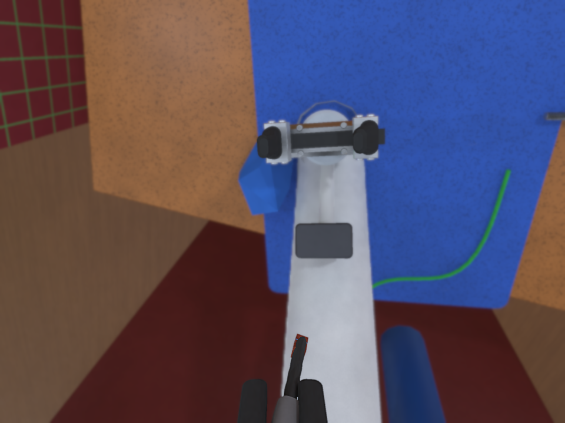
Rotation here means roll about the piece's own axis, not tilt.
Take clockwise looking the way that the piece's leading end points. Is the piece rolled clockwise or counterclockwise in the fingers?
clockwise
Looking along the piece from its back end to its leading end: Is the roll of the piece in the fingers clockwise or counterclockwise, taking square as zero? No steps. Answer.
clockwise
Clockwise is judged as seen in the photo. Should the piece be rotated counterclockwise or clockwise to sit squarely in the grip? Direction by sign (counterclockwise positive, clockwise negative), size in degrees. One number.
16.1
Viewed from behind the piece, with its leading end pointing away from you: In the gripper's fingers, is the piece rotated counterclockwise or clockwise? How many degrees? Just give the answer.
clockwise, 16.1°
